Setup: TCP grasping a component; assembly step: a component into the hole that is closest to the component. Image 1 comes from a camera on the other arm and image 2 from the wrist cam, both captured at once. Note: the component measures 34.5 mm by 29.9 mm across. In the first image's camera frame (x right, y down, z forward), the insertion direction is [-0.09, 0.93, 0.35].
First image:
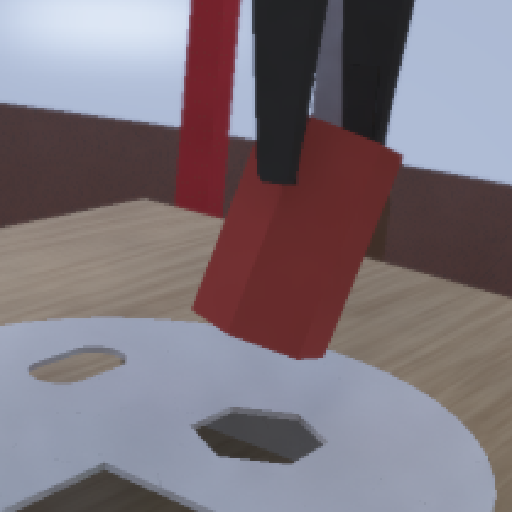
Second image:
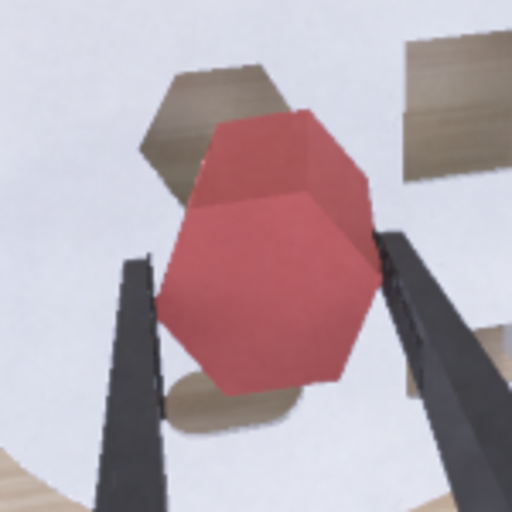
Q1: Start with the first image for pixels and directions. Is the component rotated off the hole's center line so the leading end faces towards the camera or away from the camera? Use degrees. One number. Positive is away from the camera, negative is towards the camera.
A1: -10
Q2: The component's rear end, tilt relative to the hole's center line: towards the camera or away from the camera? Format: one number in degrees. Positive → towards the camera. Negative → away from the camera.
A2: -10
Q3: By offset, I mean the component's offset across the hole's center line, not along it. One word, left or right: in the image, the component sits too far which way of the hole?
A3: left
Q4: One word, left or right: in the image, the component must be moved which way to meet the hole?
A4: right
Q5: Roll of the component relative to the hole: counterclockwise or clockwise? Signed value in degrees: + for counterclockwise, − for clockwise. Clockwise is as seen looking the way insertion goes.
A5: 7
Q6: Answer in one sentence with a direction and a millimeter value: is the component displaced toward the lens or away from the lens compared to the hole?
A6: It is displaced 3.2 mm toward the lens.
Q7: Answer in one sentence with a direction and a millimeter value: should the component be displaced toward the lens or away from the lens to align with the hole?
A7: It should be displaced 3.2 mm away from the lens.
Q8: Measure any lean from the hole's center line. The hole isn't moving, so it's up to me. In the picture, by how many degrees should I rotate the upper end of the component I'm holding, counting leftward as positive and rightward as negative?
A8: 16°
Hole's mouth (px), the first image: (259, 433)
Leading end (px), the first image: (257, 333)
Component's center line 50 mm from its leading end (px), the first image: (333, 140)
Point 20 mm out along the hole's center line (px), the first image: (266, 360)
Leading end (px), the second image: (276, 191)
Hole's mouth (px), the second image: (222, 138)
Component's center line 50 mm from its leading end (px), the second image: (266, 289)
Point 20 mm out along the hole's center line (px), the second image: (245, 175)
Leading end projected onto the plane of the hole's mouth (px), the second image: (241, 138)
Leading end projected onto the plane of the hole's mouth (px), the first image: (248, 438)
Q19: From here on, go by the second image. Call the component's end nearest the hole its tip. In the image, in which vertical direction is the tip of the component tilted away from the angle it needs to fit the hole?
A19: Down
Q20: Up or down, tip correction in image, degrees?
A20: Up 7°
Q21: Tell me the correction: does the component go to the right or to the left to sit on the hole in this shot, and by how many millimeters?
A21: To the left, 4.2 millimeters
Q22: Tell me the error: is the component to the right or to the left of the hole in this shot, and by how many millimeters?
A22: To the right, 4.2 millimeters
